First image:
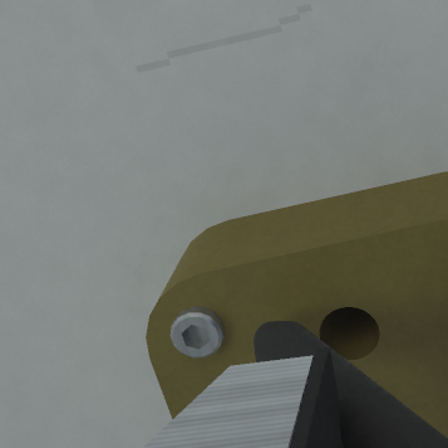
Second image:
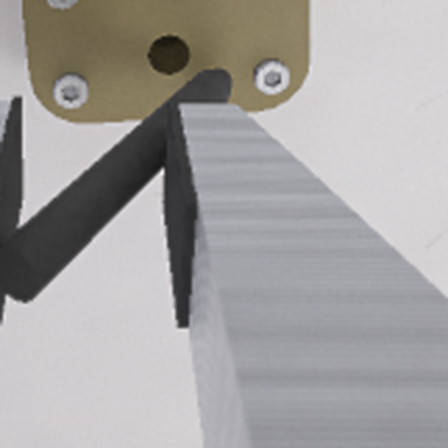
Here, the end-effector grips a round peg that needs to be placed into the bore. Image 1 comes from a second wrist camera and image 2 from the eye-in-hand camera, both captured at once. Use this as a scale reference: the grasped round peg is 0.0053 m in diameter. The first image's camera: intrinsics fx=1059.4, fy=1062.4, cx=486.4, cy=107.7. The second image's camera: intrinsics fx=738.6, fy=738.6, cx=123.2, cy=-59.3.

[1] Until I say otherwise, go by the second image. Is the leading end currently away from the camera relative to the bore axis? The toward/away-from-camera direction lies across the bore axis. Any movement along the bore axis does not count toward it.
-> yes
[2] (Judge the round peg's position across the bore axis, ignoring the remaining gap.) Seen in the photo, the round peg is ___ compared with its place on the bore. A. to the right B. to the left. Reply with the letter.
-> A
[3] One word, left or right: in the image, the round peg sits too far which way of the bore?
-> right
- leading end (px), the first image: x=269, y=337
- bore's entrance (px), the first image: x=349, y=333
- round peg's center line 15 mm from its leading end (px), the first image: x=342, y=399
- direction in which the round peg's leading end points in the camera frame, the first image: [-0.56, -0.16, 0.82]
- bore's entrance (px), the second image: x=169, y=55
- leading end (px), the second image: x=221, y=79
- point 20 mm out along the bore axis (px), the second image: x=184, y=129
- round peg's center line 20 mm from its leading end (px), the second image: x=145, y=150
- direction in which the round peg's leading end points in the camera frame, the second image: [0.52, -0.24, 0.82]
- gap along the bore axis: 2.6 mm
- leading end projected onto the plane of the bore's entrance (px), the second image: x=218, y=70
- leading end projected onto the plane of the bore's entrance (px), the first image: x=273, y=323
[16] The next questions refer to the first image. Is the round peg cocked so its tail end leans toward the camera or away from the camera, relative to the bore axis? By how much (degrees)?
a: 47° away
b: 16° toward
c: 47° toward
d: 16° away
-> b
